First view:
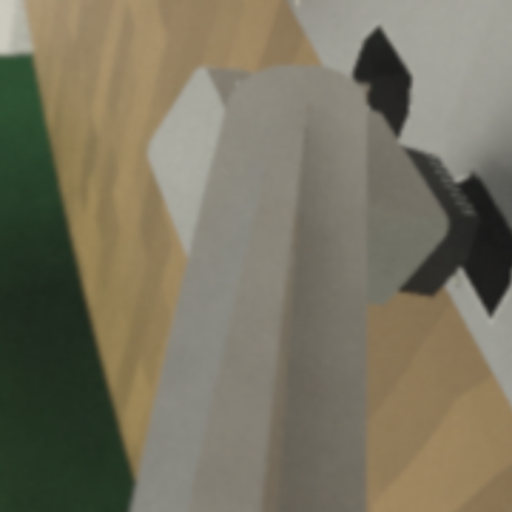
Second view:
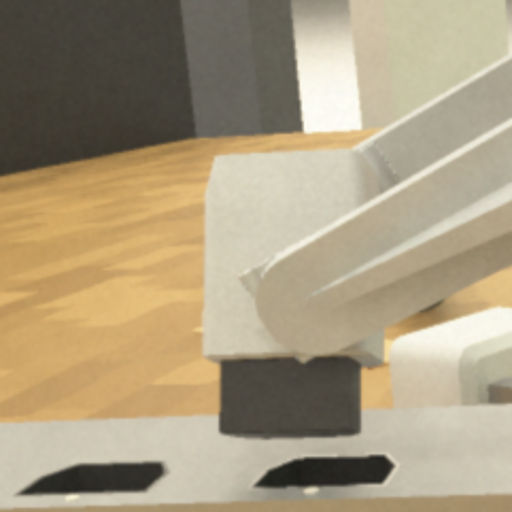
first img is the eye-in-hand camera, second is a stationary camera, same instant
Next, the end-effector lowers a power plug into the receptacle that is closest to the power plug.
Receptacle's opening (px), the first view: (478, 239)
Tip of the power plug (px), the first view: (433, 219)
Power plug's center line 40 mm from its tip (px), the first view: (226, 170)
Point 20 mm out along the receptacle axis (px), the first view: (366, 253)
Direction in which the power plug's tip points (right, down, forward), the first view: [0.70, 0.17, 0.69]
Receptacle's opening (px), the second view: (329, 470)
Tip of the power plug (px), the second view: (295, 435)
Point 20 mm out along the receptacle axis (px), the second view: (316, 349)
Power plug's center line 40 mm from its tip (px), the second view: (297, 192)
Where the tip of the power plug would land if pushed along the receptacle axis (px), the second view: (299, 471)
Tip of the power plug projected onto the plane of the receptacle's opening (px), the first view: (465, 215)

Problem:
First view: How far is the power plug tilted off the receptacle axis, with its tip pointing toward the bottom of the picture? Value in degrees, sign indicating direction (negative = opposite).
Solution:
13

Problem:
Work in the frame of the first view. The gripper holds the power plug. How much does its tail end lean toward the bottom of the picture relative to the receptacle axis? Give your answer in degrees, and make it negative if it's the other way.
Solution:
-13

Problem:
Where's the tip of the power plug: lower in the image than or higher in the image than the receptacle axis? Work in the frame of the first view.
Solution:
Higher

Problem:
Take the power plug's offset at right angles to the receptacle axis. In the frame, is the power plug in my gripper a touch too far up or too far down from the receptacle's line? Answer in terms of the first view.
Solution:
up

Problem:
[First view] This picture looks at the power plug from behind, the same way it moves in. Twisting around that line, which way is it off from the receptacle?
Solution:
Counterclockwise.

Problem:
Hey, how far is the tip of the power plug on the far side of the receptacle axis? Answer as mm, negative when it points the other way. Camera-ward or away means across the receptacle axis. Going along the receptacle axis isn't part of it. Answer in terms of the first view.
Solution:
3.0

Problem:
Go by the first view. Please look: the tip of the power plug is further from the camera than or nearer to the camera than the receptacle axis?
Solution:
Further

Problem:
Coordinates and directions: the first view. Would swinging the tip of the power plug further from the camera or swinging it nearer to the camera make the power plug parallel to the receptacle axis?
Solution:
Nearer

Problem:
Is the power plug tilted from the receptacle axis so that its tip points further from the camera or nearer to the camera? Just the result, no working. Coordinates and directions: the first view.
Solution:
Further

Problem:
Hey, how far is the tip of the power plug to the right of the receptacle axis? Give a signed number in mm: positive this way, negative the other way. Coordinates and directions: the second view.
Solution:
-4.7

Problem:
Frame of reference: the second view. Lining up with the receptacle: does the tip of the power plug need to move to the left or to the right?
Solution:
Right

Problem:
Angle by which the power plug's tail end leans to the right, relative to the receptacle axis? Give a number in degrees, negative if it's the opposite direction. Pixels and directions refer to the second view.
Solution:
6

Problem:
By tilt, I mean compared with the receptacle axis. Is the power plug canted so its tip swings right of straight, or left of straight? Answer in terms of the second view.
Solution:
Left
